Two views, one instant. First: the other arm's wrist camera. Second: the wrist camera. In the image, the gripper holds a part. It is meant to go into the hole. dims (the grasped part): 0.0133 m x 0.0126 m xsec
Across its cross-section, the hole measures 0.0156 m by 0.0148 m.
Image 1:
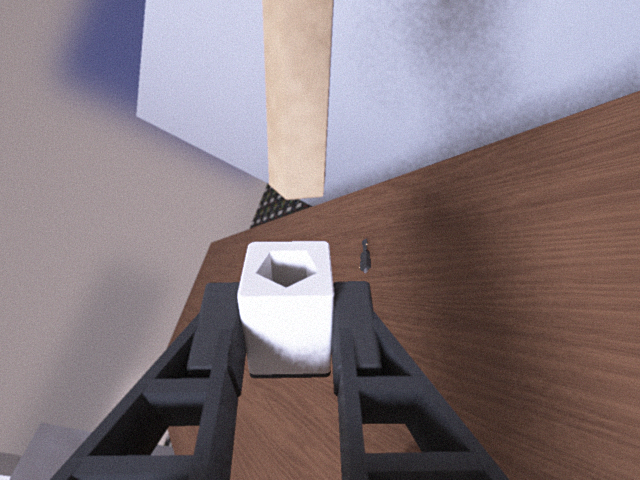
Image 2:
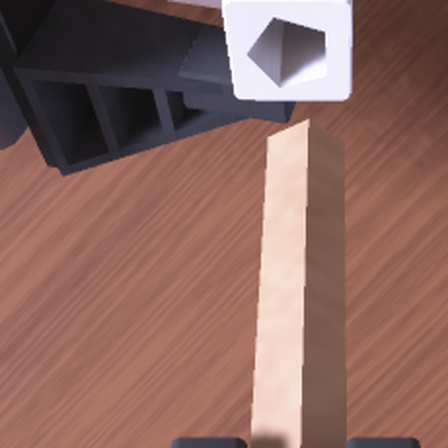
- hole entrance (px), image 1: x=287, y=266
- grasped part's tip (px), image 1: x=299, y=188
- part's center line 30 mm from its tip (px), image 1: x=300, y=41
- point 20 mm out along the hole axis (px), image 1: x=283, y=195
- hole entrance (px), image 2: x=290, y=54
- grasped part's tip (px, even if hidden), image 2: x=305, y=146
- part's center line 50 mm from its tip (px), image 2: x=299, y=406
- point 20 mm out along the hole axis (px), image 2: x=285, y=131
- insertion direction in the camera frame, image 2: [0.01, -0.87, 0.50]
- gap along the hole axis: 20.0 mm
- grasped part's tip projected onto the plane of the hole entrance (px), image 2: x=308, y=69
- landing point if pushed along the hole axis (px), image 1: x=301, y=258
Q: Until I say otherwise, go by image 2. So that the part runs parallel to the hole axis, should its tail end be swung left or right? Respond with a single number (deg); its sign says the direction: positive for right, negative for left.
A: -1
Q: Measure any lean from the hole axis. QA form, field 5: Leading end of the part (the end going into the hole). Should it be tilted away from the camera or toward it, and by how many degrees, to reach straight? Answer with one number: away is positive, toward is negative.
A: 2°
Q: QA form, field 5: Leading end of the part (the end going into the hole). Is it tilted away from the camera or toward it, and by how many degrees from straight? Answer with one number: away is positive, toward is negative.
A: -2°
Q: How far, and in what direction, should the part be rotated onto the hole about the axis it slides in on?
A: 24 degrees counterclockwise
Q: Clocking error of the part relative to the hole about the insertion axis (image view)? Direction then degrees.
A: CW 24 deg
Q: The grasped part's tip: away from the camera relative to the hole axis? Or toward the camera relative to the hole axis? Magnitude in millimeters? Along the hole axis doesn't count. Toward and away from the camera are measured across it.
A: away, 3.1 mm
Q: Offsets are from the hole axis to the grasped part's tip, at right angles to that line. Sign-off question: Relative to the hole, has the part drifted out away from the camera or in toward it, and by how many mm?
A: Out away from the camera, 3.1 mm
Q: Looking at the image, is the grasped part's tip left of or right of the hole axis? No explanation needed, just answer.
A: right
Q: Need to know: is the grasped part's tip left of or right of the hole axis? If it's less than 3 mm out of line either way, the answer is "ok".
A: right
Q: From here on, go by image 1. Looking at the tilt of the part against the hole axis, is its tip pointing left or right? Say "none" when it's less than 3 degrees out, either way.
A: none
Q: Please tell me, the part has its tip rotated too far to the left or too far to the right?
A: Too far to the left.
